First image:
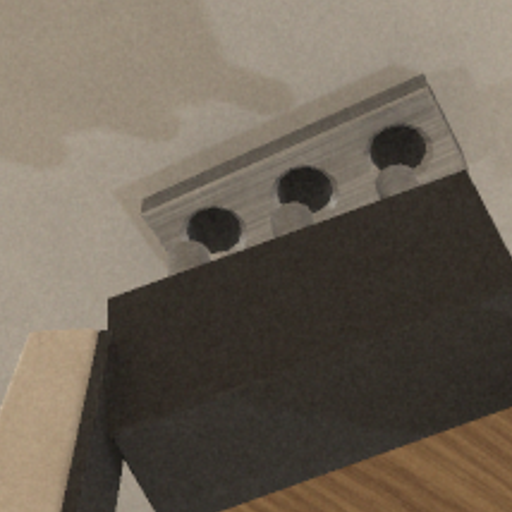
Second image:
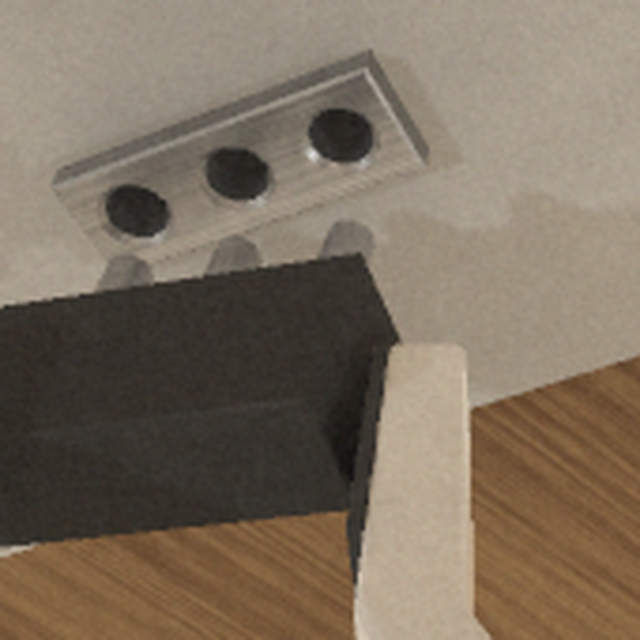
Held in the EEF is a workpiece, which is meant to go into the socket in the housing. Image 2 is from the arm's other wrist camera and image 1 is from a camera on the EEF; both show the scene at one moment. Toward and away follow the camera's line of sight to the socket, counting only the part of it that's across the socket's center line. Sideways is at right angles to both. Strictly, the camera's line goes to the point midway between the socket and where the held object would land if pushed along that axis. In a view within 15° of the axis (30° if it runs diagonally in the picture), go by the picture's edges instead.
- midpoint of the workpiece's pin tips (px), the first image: (292, 220)
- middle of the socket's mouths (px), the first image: (305, 194)
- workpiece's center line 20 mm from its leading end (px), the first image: (320, 334)
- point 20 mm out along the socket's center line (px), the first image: (312, 300)
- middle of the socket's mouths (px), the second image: (236, 179)
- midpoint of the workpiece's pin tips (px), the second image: (239, 256)
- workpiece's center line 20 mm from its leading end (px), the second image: (176, 393)
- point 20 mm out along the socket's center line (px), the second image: (196, 302)
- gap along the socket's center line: 9.3 mm
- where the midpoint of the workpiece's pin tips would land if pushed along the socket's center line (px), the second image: (255, 201)
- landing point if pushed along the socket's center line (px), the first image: (289, 175)

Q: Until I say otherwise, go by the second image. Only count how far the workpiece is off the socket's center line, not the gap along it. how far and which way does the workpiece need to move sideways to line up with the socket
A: 2.5 mm left

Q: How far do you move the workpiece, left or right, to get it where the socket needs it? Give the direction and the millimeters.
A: 2.5 mm left

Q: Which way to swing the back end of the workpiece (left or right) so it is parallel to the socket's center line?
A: right

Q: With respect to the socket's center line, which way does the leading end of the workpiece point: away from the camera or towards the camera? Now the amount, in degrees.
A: 3° towards

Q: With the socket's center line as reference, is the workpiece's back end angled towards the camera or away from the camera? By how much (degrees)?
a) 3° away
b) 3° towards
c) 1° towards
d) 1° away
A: a

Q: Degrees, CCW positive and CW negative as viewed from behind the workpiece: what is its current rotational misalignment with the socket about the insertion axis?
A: -8°

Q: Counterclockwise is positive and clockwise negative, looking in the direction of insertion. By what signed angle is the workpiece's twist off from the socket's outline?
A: -8°

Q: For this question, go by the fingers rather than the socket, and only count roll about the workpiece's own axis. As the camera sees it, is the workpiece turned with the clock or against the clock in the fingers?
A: against

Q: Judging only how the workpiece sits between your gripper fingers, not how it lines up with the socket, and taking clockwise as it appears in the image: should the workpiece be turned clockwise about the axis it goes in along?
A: Yes

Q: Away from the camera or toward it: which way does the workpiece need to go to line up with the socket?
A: toward

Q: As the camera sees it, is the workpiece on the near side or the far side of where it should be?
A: the far side
